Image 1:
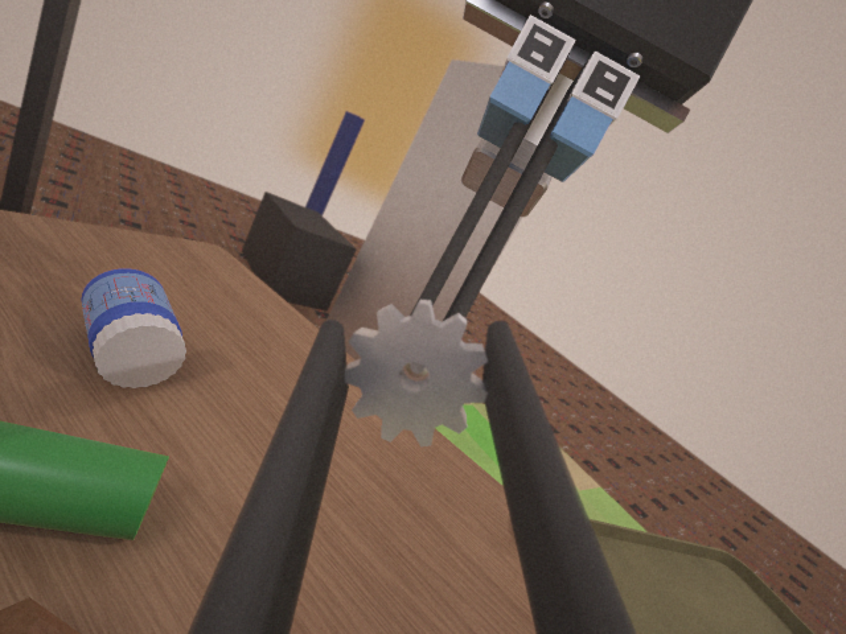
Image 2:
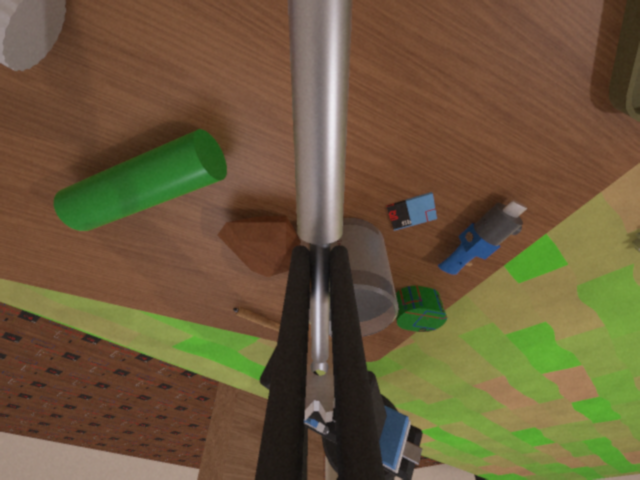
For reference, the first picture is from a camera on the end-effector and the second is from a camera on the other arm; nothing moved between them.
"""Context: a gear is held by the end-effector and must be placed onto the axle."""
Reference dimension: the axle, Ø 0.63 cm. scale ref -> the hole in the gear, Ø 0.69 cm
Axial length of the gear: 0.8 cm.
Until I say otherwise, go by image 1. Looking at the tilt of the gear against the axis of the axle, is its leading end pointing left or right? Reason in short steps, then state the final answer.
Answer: Leading end at (417,367)
10 mm back along its center line: (413,379)
If it were straight, that would be at (416,375)
The difference has a component of 2.9 px left
At about 4.49 px/mm, that's 2.9 / 4.49 = 0.6 mm
Its tail end leans asin(0.6 / 10) = 3° that way, so its leading end points right
Final answer: right
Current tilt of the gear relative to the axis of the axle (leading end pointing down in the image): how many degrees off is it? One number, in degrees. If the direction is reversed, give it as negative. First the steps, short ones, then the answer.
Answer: Leading end at (417,367)
10 mm back along its center line: (413,379)
If it were straight, that would be at (416,375)
The difference has a component of 3.8 px down in the image
At about 4.44 px/mm, that's 3.8 / 4.44 = 0.9 mm
Its tail end leans asin(0.9 / 10) = 5° that way, so its leading end points up in the image
Final answer: -5
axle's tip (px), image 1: (417,366)
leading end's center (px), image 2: (319,367)
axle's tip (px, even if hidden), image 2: (319,358)
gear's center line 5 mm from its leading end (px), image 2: (319,373)
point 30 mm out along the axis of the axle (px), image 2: (319,404)
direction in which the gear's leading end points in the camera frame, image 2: [0.02, -0.79, -0.61]
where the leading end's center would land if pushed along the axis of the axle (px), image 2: (319,359)
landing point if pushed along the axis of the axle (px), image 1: (417,364)
